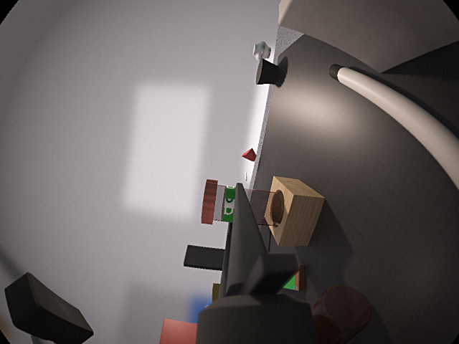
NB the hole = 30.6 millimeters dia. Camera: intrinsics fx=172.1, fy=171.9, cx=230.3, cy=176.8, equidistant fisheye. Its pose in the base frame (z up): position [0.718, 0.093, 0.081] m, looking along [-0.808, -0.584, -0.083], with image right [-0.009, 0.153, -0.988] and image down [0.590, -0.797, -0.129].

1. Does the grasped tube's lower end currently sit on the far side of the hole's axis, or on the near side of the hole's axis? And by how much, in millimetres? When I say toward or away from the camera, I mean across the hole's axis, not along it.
Can't tell exactly from this view: somewhere between 7.0 mm to the near side and 3.0 mm to the far side. A closer look or another angle would help.
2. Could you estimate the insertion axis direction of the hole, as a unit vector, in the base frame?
[0.00, 0.00, -1.00]
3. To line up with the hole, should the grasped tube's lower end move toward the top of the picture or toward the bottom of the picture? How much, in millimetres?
0.5 mm up
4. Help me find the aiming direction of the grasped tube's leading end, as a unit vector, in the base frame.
[0.00, 0.00, -1.00]
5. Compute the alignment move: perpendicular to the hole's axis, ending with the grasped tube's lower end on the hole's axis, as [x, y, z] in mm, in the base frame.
[-0.1, 0.6, 0.0]
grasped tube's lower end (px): (274, 209)
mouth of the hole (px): (276, 208)
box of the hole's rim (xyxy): [270, 190, 283, 226]
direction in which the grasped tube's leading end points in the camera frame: [0.99, 0.13, 0.08]
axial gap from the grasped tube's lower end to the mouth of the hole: 1.4 mm
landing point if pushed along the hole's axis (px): (276, 209)
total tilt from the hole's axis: 0.2°
